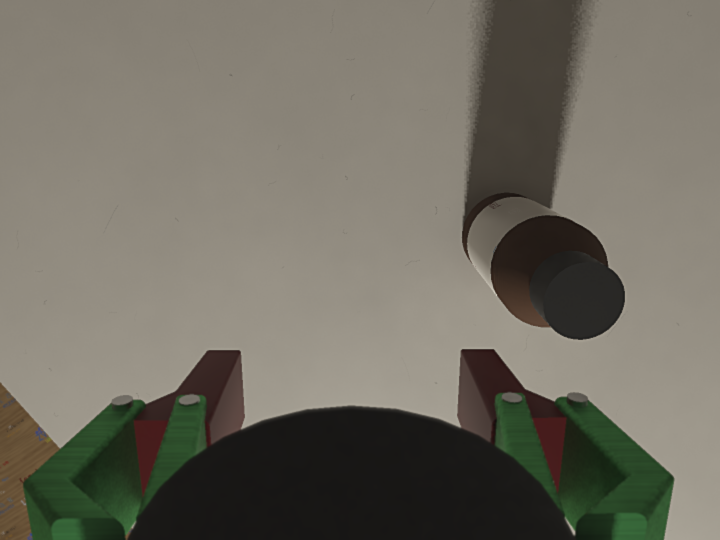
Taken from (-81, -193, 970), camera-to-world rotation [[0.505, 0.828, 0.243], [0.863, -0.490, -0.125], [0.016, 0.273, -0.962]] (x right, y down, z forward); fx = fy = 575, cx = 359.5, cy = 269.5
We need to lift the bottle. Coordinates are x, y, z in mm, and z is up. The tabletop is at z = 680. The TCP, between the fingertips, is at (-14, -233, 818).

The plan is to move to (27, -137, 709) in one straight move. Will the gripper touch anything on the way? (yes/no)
yes

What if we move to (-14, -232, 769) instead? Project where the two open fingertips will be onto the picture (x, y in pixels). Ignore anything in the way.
(268, 322) and (436, 322)

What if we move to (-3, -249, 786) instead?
(237, 387) and (415, 385)

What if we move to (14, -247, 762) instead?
(278, 390) and (435, 389)

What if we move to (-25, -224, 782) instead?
(267, 299) and (449, 298)
